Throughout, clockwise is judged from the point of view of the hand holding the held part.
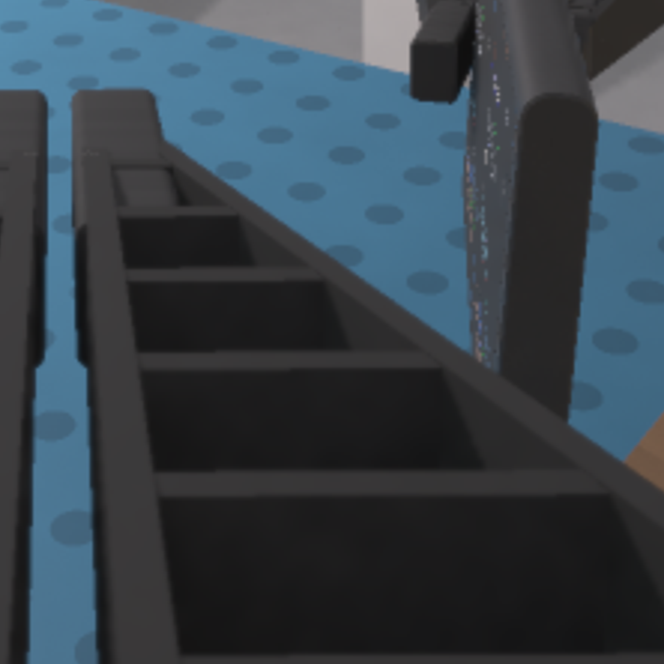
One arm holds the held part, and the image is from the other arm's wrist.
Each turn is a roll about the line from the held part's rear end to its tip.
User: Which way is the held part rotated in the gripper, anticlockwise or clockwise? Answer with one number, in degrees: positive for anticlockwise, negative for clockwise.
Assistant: 3.4
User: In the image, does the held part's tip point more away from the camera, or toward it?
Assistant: toward
